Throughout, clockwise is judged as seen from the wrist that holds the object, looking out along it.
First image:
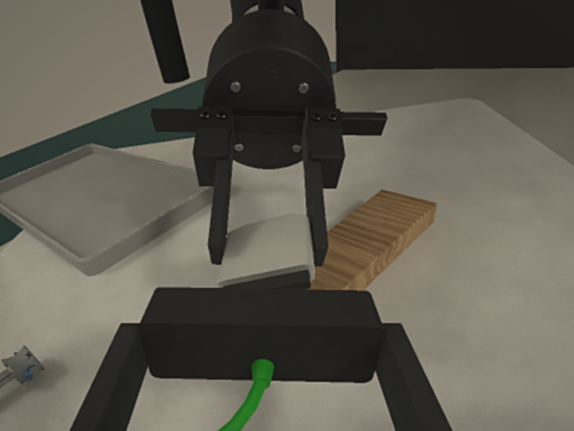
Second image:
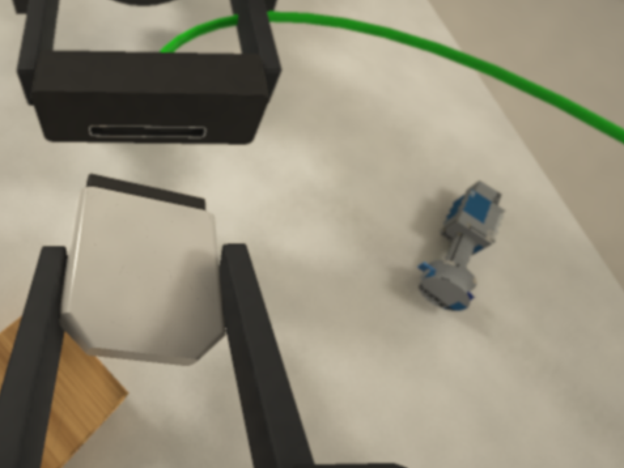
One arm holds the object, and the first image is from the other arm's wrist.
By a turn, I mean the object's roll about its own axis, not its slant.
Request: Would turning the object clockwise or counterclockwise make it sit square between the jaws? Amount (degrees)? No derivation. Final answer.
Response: Counterclockwise, 18 degrees
